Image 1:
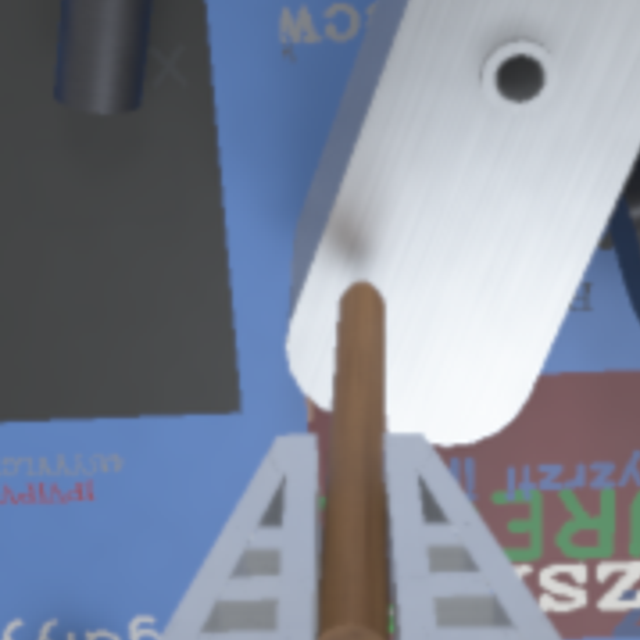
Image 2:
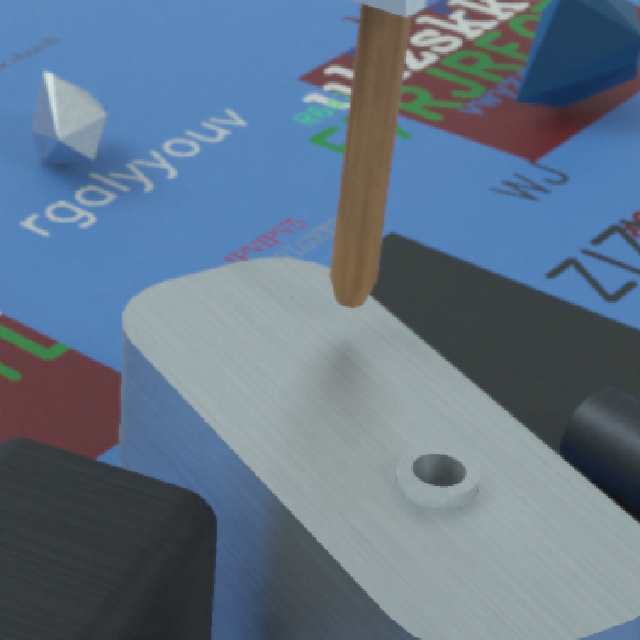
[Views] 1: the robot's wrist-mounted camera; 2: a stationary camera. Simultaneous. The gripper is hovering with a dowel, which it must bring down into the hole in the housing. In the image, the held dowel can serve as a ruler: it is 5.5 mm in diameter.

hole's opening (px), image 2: [439, 470]
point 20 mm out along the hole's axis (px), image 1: [551, 134]
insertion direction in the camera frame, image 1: [0.03, -0.32, 0.95]
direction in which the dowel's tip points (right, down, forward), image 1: [0.07, -0.32, 0.94]
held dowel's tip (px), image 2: [350, 300]
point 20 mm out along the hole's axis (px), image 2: [461, 313]
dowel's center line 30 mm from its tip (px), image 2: [378, 70]
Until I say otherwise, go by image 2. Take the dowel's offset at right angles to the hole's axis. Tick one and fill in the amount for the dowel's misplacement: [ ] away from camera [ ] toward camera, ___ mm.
Away from camera, 29.1 mm
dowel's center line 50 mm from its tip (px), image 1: [354, 569]
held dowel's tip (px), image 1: [362, 293]
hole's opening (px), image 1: [520, 78]
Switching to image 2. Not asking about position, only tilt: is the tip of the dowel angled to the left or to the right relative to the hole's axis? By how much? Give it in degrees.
left, 1°
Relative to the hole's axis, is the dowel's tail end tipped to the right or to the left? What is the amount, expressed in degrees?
right, 1°
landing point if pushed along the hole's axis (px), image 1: [361, 286]
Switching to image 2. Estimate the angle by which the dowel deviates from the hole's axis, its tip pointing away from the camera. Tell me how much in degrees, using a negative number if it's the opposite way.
-2
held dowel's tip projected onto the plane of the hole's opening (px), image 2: [348, 313]
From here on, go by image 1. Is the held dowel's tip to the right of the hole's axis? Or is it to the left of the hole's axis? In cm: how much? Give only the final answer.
left, 2.36 cm
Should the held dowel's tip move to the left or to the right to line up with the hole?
right
